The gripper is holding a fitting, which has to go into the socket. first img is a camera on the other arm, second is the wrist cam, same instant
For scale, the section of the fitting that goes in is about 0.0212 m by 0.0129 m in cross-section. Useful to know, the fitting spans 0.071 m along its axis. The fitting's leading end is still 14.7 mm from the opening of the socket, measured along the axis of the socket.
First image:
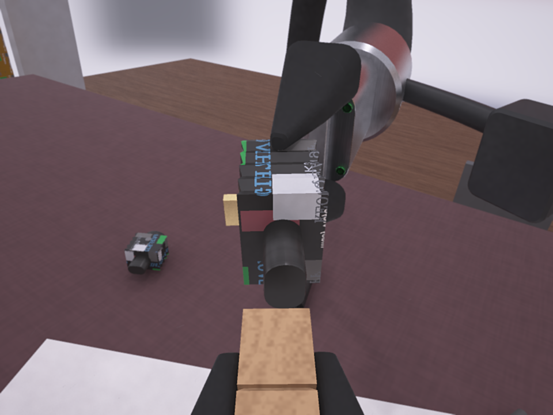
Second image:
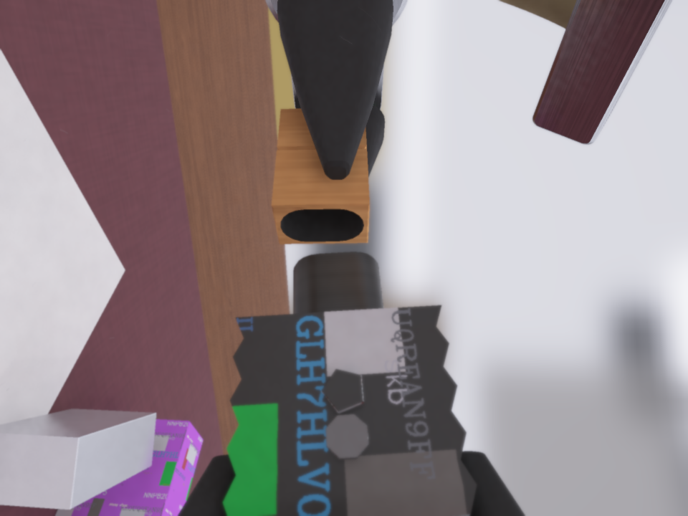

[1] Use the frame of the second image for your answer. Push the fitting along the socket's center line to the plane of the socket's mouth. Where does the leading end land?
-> (335,219)
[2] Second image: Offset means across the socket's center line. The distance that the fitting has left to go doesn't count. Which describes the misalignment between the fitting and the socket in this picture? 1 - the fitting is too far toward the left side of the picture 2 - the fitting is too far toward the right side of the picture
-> 2
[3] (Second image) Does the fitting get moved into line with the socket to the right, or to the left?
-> left
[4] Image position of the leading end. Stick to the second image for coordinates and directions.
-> (335,266)
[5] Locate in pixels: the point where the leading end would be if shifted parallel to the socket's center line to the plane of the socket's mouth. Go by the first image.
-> (286,329)
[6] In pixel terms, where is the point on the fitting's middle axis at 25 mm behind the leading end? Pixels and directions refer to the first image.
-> (281,232)
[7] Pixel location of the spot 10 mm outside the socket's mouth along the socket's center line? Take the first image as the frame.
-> (276,308)
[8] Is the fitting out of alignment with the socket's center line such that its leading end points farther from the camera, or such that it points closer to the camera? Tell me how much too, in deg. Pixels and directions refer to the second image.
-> 1 deg closer
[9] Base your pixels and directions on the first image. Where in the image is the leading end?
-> (285,288)
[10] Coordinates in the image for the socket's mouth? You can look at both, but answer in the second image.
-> (322,226)
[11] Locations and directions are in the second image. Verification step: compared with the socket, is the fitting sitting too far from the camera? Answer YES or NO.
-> NO
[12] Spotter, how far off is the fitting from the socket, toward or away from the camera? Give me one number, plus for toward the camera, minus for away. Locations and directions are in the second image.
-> +2.8 mm
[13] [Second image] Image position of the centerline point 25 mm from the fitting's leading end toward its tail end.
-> (341,362)
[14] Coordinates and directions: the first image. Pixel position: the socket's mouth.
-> (276,338)
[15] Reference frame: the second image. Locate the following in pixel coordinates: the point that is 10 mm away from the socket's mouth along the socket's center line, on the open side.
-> (321,256)
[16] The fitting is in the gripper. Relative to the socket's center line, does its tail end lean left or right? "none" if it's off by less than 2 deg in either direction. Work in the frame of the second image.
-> Right
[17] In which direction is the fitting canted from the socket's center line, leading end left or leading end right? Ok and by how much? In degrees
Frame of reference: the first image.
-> 1 deg right
